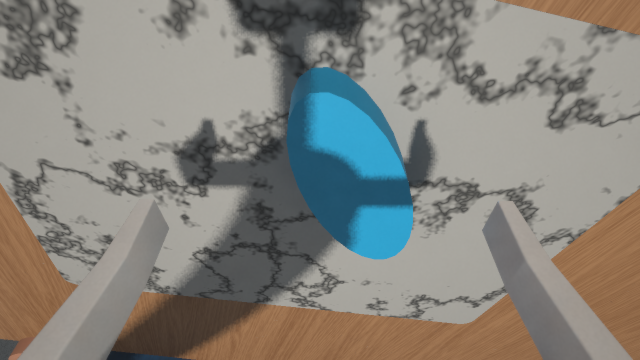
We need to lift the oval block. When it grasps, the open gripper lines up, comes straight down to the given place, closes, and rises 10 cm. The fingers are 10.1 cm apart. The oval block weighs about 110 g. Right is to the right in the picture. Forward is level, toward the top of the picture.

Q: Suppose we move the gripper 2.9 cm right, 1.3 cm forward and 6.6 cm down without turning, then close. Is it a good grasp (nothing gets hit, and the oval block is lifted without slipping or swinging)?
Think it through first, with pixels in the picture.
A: Open fingertips: (275, 74) and (516, 74)
Their height above the table: 1.2 cm
Way in: clear.
The fingers overlap it by 1.0 cm from their tips.
They only catch its edge, so the first finger pushes it aside.
Answer: No
